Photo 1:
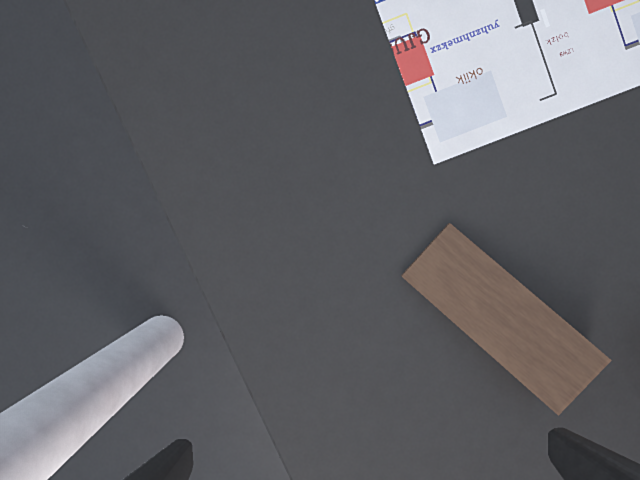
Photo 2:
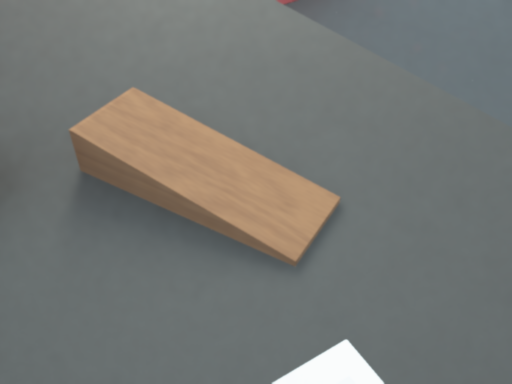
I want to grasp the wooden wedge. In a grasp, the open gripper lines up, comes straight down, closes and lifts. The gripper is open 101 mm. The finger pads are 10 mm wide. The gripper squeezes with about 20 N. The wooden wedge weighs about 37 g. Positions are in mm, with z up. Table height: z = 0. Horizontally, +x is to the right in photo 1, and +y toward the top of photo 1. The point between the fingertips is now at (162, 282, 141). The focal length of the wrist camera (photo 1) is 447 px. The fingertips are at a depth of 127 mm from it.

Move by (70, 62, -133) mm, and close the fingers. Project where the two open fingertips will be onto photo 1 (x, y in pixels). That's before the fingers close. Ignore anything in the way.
(381, 223) and (559, 217)

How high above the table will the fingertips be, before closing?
7 mm

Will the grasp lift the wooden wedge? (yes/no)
no

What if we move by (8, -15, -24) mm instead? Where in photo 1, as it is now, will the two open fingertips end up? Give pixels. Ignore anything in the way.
(237, 459) and (534, 450)
